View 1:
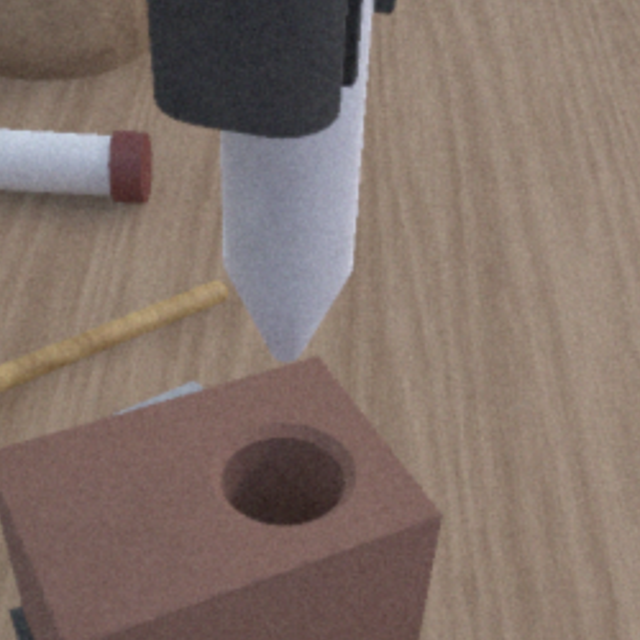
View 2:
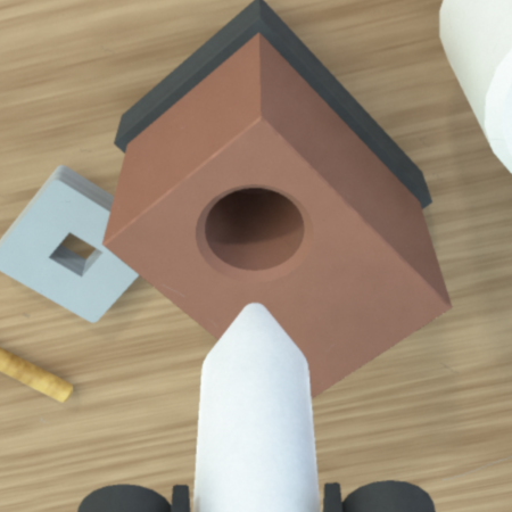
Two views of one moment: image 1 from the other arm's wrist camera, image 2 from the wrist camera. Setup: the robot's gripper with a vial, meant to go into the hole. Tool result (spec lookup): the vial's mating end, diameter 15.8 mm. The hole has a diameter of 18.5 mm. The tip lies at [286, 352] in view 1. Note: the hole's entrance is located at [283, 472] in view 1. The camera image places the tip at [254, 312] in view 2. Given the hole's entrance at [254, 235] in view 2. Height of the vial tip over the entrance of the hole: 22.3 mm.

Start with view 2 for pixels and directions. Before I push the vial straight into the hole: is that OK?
Yes. It's lined up and straight, so push it straight in.
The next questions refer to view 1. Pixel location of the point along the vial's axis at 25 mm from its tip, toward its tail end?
[290, 179]
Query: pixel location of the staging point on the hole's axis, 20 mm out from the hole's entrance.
[285, 365]
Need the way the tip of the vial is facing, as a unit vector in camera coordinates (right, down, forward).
[-0.03, 0.66, 0.75]
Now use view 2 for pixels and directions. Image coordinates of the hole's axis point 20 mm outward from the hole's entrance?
[255, 303]
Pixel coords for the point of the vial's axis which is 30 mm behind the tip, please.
[256, 457]
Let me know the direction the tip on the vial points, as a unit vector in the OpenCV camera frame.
[-0.03, -0.52, 0.85]
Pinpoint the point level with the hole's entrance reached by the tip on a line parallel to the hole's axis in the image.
[254, 235]
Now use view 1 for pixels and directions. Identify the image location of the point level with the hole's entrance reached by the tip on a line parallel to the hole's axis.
[283, 472]
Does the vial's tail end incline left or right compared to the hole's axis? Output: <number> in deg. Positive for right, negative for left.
0
